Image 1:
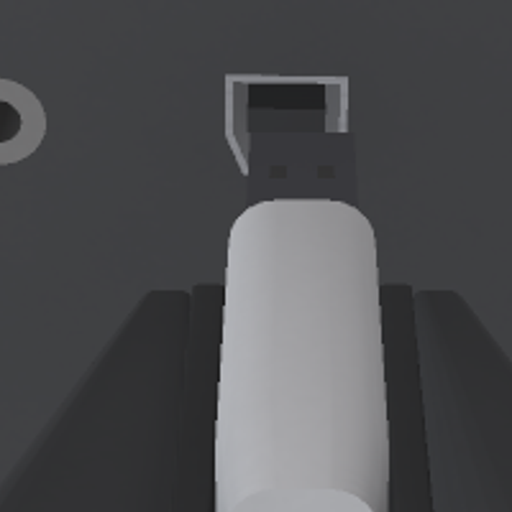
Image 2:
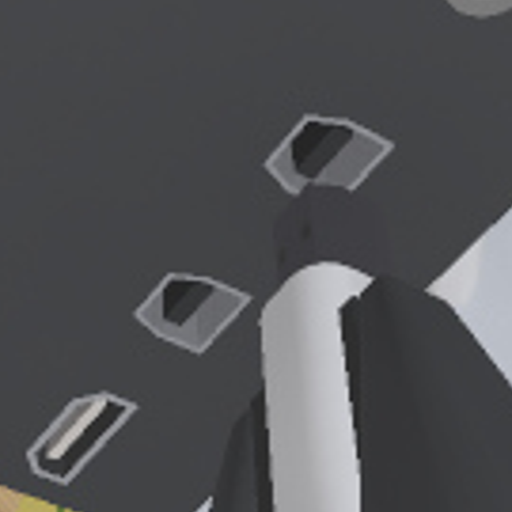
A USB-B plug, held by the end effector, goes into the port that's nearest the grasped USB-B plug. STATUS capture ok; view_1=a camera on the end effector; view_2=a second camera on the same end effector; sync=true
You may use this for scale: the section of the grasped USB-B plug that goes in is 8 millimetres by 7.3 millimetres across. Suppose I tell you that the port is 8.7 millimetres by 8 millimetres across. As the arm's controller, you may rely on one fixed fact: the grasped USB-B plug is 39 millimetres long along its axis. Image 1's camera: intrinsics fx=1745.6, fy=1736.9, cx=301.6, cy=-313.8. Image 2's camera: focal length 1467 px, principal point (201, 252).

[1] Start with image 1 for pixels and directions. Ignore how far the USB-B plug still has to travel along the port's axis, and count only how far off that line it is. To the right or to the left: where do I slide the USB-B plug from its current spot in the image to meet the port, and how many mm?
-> To the left, 1 mm
